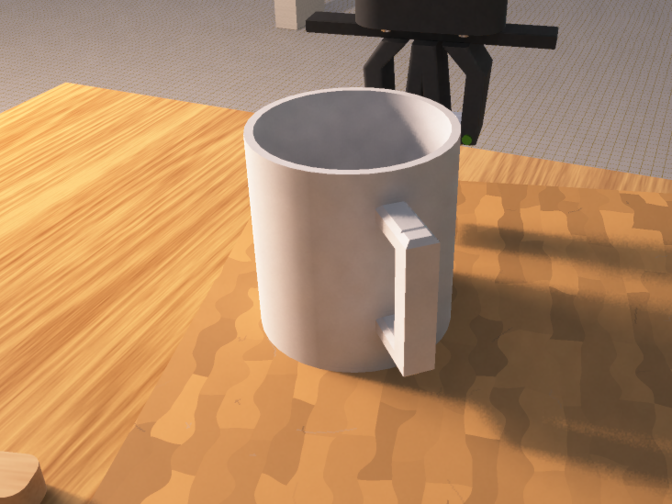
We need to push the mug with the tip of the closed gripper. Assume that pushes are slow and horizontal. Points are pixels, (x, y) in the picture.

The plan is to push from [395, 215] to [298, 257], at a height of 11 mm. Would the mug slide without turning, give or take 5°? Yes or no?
No
